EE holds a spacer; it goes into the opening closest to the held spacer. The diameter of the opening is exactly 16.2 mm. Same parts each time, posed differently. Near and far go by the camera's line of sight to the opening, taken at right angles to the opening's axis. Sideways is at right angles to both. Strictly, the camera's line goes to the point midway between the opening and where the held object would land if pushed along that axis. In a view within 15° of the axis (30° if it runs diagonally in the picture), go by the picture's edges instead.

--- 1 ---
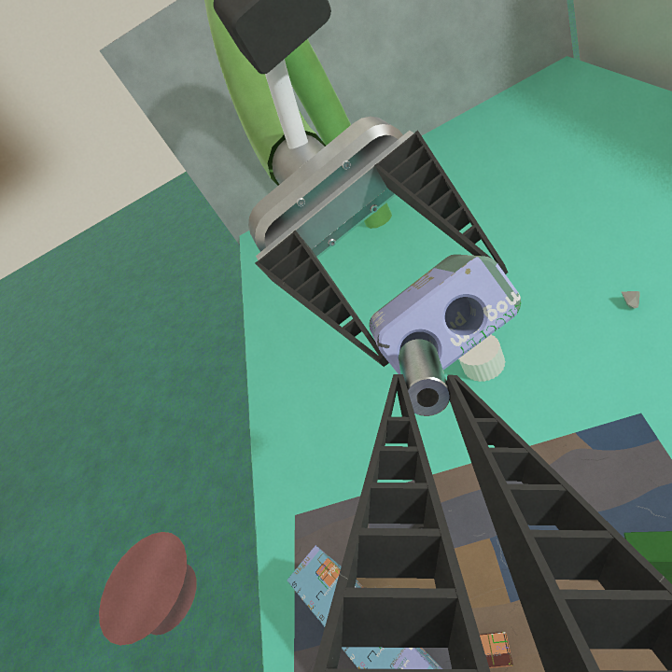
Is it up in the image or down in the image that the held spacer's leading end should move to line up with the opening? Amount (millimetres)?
0.0 mm

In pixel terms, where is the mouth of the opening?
(419, 351)

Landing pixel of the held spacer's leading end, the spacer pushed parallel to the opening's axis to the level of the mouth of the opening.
(413, 351)

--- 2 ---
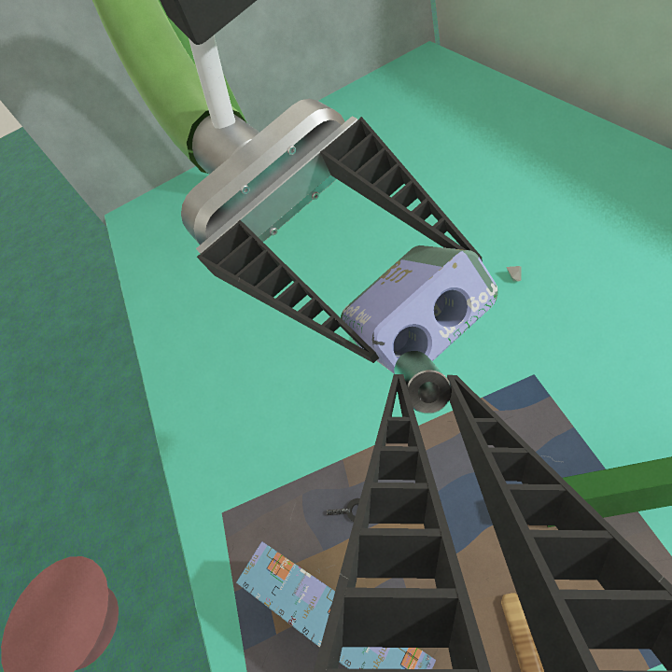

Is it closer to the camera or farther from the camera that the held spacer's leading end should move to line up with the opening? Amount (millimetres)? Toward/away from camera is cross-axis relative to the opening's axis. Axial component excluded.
farther, 1.0 mm

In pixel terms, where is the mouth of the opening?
(412, 345)

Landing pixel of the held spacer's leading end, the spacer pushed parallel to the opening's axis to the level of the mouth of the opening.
(400, 361)

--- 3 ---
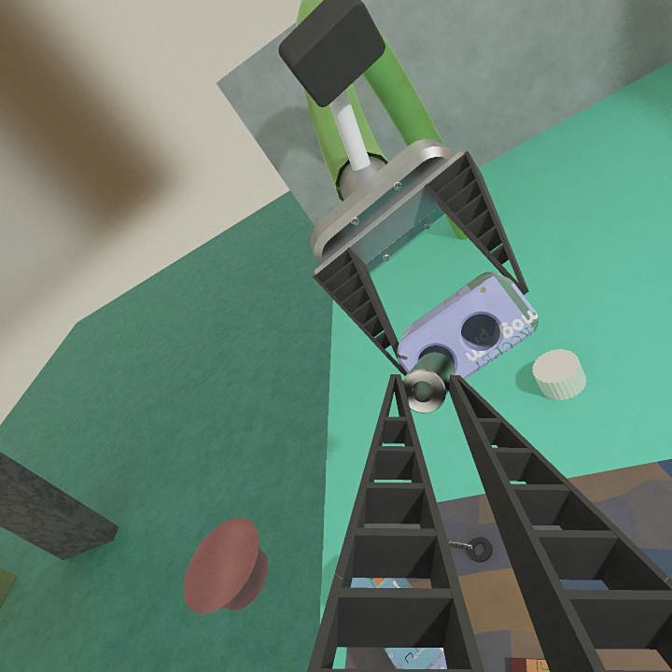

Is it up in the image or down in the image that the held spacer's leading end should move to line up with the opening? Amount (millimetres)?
down, 2.1 mm

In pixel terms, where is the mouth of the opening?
(435, 364)

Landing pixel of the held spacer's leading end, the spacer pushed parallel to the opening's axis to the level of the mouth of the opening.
(435, 359)

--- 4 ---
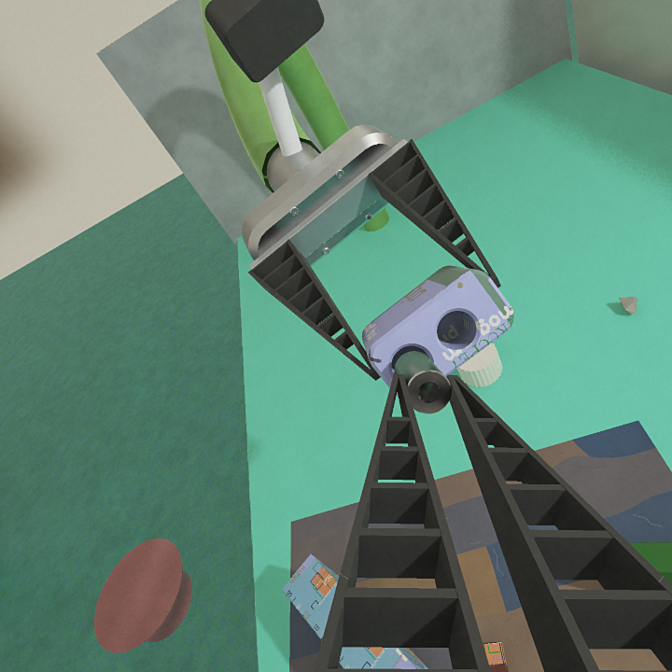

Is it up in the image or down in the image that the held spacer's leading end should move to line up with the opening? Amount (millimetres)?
up, 0.1 mm

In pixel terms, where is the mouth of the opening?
(411, 365)

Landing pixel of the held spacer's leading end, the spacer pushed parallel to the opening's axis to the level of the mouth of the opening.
(411, 366)

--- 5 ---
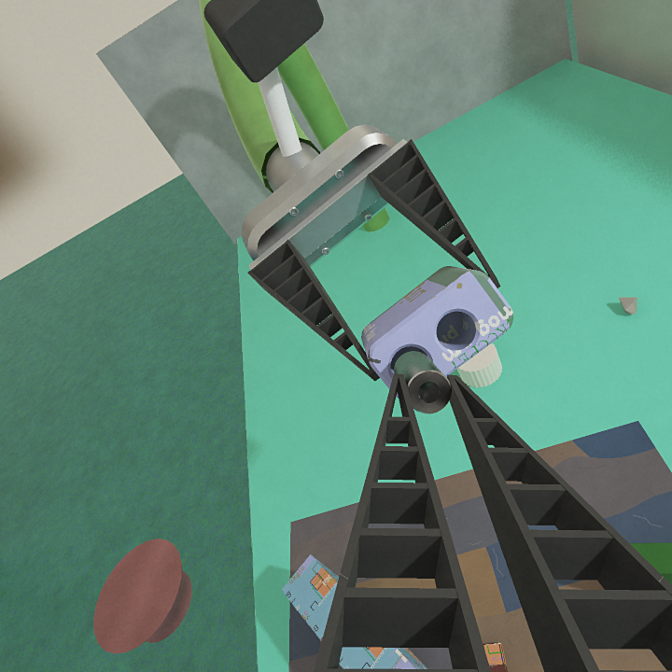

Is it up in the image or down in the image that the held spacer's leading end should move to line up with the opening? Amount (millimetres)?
down, 0.1 mm

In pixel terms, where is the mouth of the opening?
(410, 366)

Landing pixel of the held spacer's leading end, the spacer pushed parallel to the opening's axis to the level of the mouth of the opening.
(410, 366)
